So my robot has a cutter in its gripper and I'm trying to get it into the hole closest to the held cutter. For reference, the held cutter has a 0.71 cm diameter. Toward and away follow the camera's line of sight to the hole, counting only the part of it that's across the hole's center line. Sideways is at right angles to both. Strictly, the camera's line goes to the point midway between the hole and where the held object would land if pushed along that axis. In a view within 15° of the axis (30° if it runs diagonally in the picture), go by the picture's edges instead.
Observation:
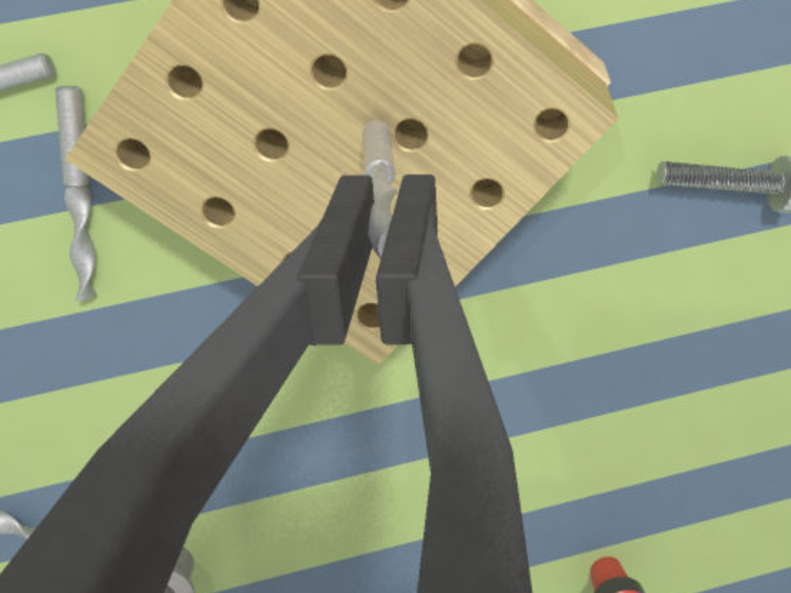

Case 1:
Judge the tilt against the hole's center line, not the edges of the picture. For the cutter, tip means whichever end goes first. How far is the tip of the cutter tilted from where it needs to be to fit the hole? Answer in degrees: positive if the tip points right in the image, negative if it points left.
-9°
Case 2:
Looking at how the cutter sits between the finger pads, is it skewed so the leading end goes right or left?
left
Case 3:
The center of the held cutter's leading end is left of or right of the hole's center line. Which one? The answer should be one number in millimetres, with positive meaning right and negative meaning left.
-9
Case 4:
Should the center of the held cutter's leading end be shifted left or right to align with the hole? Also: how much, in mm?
right, 9 mm
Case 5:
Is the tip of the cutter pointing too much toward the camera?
No
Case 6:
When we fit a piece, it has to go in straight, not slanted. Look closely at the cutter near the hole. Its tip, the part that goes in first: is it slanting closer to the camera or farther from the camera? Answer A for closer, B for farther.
B
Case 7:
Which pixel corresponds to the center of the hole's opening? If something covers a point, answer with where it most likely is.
(410, 135)
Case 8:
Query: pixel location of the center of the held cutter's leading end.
(376, 131)
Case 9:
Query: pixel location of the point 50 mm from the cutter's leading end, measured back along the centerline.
(383, 213)
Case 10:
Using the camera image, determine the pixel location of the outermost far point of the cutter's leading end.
(373, 141)
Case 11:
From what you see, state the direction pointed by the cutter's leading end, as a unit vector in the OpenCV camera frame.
[-0.17, -0.43, 0.88]
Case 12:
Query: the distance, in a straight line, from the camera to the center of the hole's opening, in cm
22.5 cm
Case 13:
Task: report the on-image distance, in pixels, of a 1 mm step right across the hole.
3.8
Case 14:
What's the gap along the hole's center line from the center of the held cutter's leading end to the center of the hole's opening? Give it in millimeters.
1 mm
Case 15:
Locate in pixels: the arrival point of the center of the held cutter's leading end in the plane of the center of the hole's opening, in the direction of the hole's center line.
(376, 131)
